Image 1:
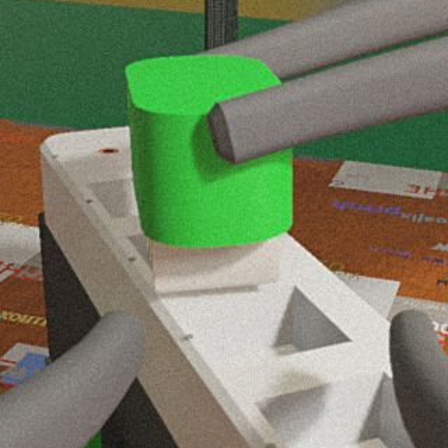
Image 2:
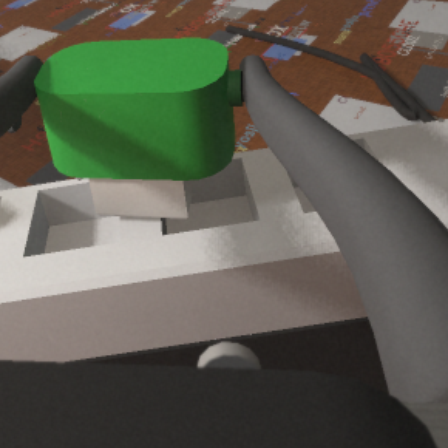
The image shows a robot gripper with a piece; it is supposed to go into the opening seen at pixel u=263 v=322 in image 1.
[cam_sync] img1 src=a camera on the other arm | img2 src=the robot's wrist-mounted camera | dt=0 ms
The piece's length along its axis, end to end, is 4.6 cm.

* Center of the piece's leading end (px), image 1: (209, 264)
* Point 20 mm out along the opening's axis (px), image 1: (265, 242)
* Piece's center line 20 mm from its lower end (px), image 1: (207, 188)
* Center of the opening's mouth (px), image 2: (75, 214)
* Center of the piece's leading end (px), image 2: (151, 186)
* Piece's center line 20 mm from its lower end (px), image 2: (142, 136)
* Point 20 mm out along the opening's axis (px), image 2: (61, 165)
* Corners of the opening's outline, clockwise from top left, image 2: (38, 190), (120, 177), (119, 242), (22, 257)
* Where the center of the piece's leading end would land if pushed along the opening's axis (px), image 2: (152, 195)
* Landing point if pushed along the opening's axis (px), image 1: (209, 277)
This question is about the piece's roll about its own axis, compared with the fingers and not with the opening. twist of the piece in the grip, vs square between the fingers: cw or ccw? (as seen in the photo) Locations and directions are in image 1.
cw
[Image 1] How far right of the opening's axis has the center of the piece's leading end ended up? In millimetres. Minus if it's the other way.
-12.9
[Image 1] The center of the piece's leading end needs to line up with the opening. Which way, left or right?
Right
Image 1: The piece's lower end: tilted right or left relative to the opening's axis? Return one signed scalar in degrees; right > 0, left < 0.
1.8
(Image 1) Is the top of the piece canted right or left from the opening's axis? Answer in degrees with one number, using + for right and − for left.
-1.8
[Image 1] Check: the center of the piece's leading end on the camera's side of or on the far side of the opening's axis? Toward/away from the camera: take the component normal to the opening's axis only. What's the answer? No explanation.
Far side
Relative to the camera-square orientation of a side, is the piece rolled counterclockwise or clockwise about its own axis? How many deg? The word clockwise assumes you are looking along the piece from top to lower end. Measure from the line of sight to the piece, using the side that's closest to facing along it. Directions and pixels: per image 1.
6.8° counterclockwise
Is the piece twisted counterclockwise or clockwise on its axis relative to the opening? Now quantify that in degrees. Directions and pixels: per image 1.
13.5° clockwise
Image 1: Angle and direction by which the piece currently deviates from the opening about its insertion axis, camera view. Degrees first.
13.5° clockwise
